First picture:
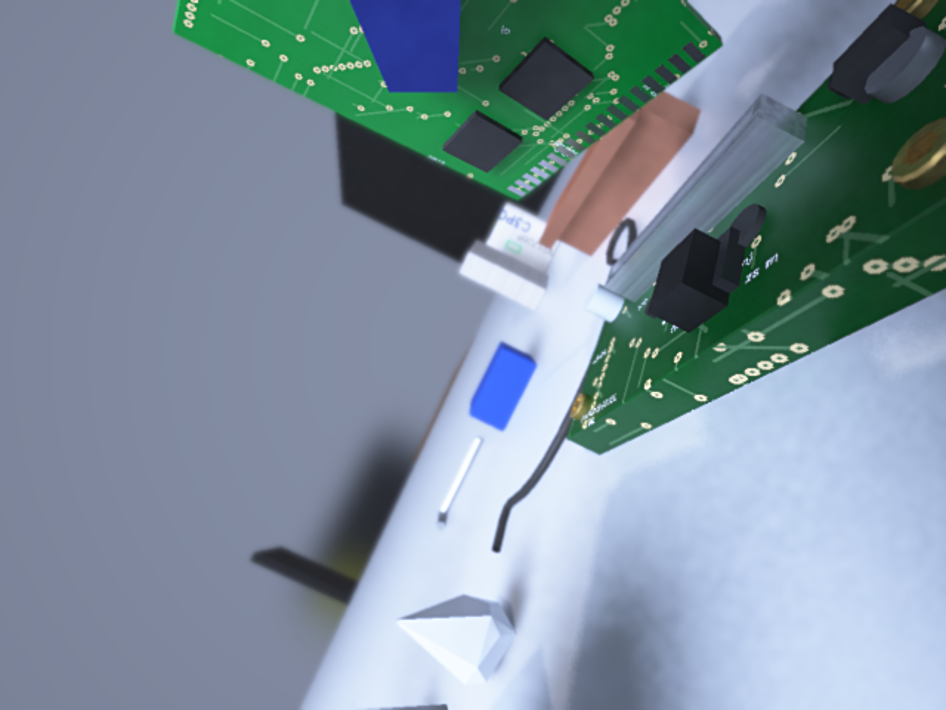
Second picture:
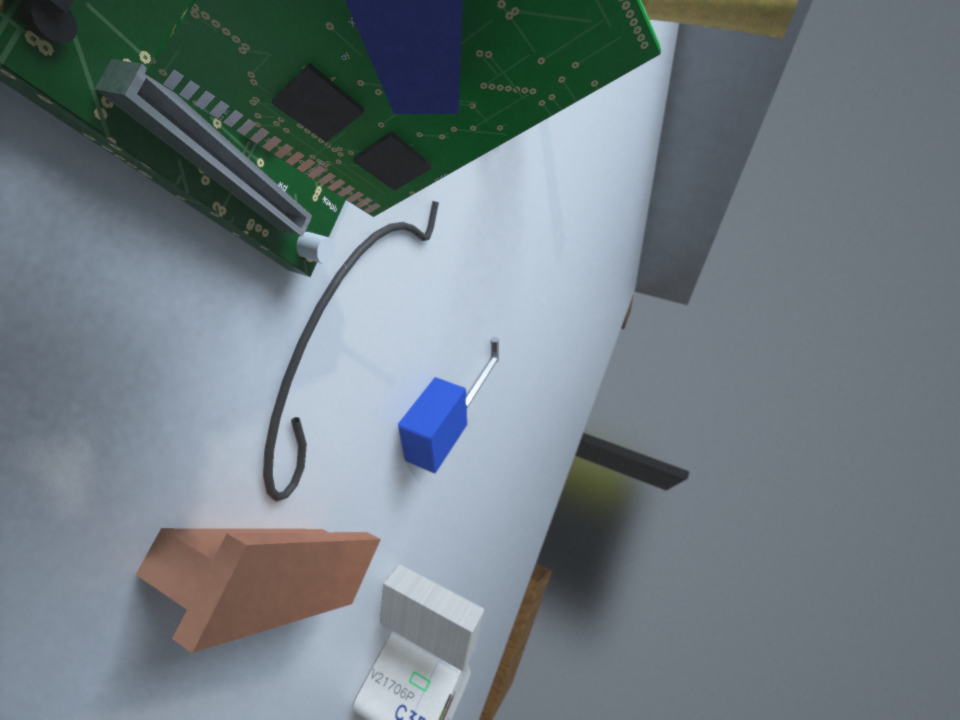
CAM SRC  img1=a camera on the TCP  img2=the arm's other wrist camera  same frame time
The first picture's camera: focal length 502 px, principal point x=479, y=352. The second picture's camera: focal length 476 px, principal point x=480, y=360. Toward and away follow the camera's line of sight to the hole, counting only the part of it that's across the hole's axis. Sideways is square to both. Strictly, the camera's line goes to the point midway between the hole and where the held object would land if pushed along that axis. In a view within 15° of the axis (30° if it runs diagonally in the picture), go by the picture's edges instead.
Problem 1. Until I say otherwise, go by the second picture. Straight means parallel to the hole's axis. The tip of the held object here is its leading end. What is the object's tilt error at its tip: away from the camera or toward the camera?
The tip is off by 11° away from the camera.
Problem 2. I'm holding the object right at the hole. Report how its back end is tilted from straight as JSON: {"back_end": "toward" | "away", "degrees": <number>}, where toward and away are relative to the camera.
{"back_end": "toward", "degrees": 11}
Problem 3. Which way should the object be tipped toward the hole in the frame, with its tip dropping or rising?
rising
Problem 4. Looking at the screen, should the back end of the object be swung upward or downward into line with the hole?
downward
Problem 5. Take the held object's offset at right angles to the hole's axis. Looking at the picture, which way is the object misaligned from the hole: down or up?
Up
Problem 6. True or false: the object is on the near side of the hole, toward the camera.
True
